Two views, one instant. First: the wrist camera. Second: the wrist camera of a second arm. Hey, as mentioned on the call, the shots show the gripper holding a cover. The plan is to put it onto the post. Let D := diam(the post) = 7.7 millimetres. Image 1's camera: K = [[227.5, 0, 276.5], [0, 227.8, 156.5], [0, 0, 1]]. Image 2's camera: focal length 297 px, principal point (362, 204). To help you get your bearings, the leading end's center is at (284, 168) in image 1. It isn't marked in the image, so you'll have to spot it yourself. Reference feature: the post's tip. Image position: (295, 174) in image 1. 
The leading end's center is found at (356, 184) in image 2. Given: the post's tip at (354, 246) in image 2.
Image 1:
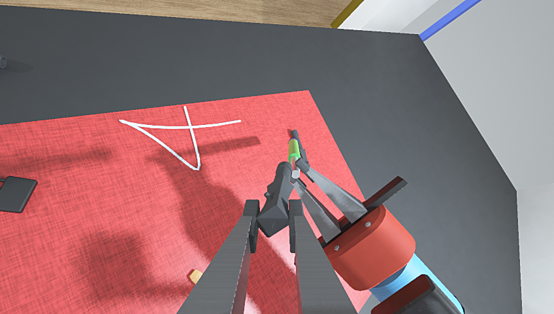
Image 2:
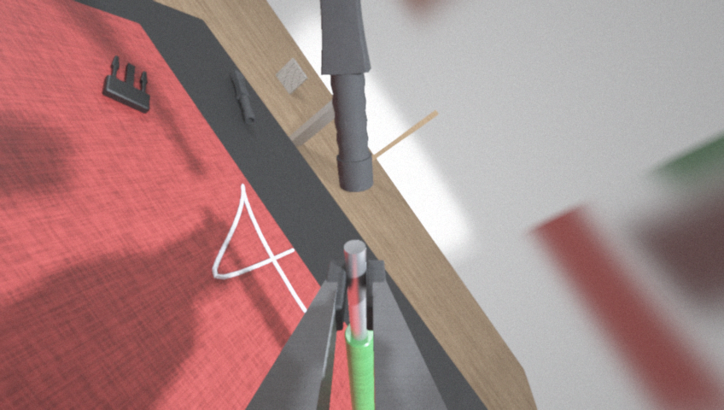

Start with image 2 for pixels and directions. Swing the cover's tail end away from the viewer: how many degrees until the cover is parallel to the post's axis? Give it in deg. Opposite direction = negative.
-2.3

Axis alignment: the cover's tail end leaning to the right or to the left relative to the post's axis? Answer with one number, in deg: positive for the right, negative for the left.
-2.1

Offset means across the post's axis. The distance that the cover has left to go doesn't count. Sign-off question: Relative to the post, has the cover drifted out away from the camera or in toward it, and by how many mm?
Out away from the camera, 14 mm

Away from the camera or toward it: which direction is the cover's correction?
Toward the camera.
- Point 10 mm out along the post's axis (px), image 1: (295, 178)
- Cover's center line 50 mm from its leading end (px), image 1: (278, 195)
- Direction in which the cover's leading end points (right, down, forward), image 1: [0.11, -0.26, 0.96]
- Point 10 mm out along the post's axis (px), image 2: (353, 224)
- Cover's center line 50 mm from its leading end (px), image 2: (342, 24)
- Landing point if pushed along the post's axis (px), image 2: (358, 223)
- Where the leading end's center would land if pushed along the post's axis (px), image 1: (285, 162)

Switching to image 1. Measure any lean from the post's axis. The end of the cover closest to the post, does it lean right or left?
It leans right.

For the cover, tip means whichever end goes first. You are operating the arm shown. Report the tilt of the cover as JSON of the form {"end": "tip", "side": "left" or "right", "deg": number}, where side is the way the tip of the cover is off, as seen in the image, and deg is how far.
{"end": "tip", "side": "right", "deg": 3.1}
